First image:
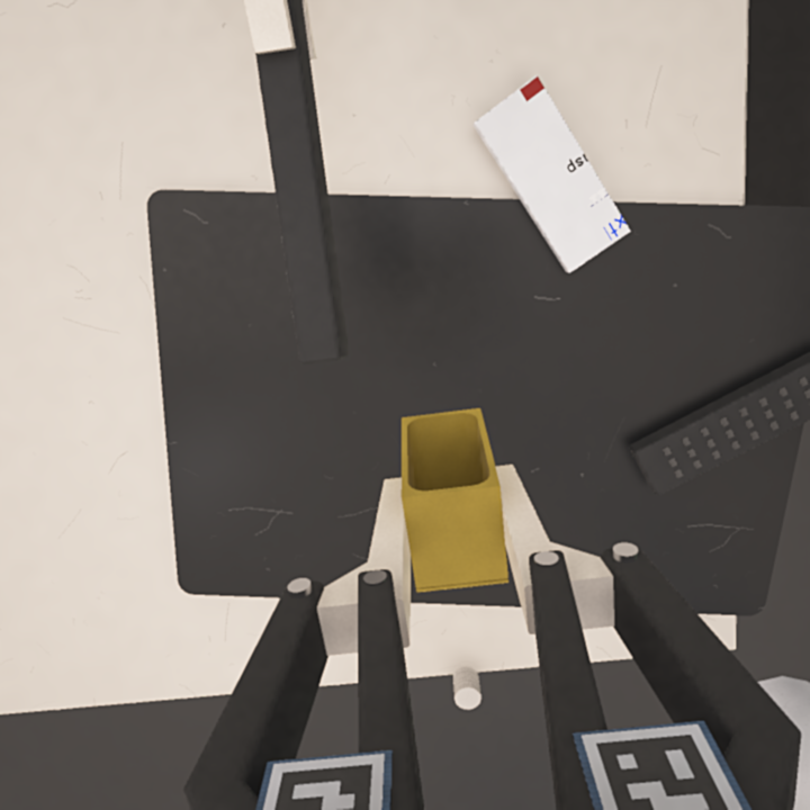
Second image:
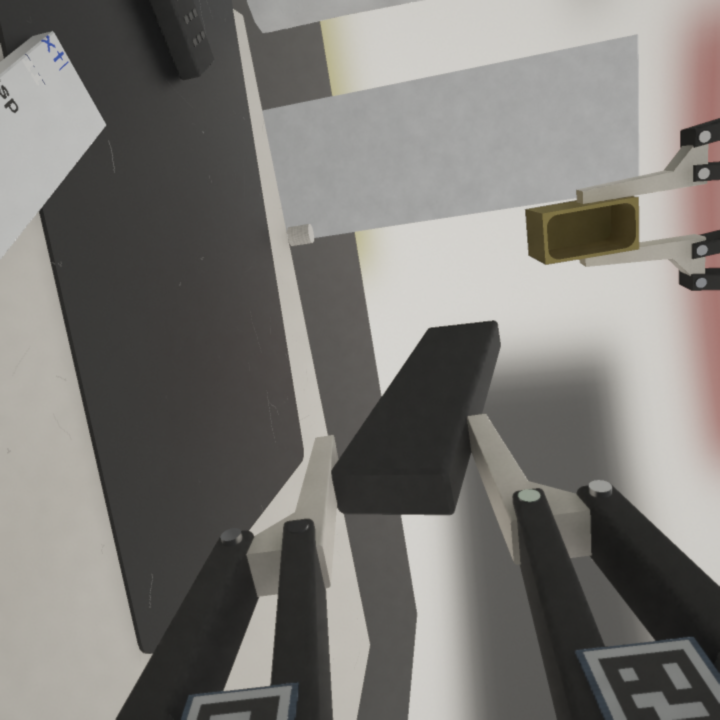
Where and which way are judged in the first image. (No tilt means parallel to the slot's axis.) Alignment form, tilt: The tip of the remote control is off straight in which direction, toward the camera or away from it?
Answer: The tip is off straight by 18° toward the camera.
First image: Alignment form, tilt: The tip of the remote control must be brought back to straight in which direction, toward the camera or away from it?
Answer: The tip must be brought back 18° away from the camera.
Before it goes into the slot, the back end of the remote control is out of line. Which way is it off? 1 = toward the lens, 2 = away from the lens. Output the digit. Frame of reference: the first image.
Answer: 2
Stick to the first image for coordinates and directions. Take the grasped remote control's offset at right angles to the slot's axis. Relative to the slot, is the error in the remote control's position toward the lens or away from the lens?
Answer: Away from the lens
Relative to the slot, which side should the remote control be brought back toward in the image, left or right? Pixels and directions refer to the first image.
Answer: Right
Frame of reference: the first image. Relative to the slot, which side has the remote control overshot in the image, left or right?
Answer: Left
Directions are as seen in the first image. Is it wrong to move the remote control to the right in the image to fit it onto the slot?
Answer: No
